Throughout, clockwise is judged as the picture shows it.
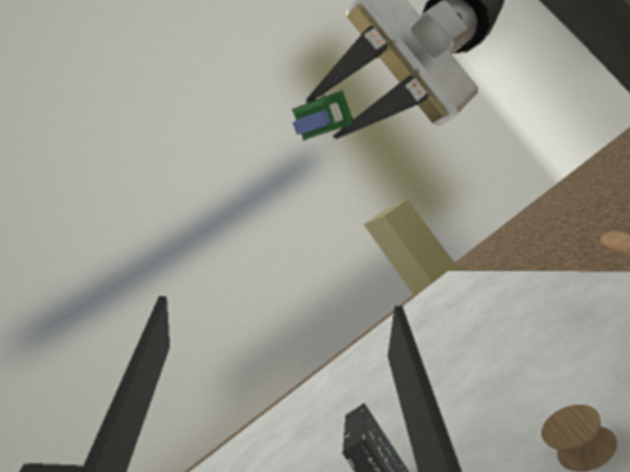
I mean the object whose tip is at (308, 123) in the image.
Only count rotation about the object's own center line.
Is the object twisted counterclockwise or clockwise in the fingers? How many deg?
clockwise, 18.8°
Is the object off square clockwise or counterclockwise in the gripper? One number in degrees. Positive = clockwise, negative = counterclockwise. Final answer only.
18.8
